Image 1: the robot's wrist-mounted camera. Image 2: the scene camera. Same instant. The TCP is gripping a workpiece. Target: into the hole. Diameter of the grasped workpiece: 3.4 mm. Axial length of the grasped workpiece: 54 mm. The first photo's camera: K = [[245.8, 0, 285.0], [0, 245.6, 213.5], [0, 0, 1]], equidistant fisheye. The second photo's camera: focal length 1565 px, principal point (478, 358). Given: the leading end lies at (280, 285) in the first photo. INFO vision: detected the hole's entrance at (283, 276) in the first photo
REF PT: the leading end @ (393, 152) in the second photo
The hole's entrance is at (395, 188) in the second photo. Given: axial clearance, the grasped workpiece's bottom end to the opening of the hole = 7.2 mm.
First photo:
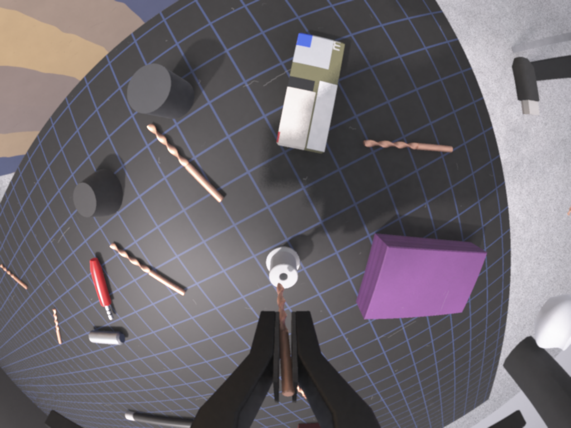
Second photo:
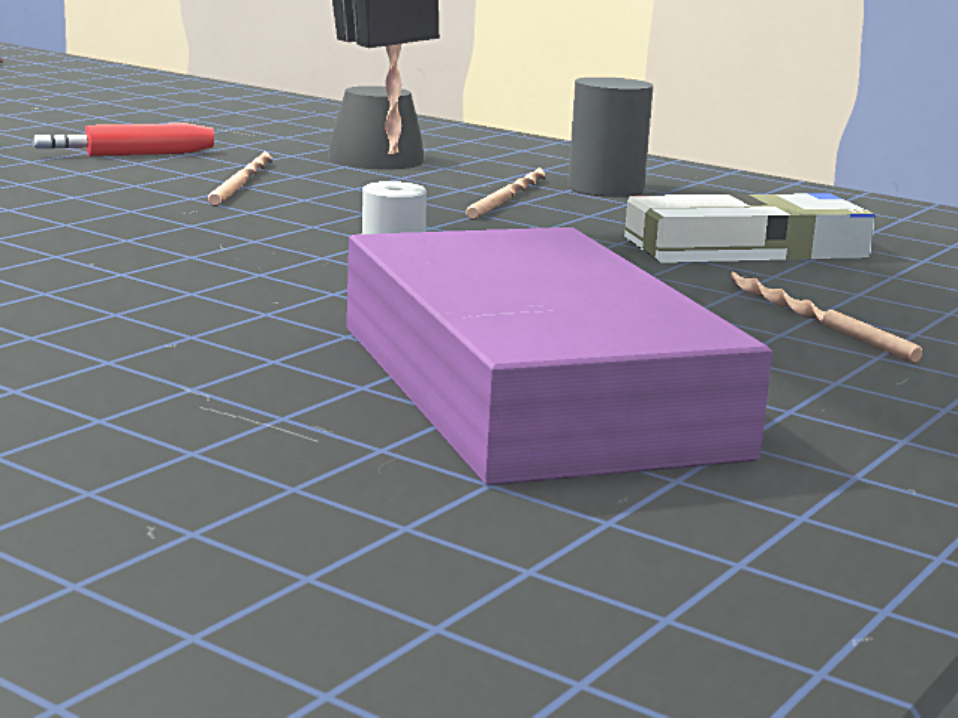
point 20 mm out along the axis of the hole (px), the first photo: (284, 302)
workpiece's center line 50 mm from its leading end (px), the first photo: (287, 383)
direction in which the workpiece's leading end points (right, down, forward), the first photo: [-0.06, -0.32, 0.94]
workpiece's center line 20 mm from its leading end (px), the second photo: (393, 56)
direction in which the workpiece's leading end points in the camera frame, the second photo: [-0.02, 0.93, 0.36]
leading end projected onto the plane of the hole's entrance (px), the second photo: (392, 186)
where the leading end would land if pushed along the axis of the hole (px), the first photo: (280, 276)

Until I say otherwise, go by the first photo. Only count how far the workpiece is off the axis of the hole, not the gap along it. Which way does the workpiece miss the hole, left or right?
left

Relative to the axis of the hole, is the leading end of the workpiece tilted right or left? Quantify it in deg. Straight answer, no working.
left, 2°

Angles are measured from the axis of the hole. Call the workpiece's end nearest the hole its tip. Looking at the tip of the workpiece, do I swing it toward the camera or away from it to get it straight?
Away

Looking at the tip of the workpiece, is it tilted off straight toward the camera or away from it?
Toward
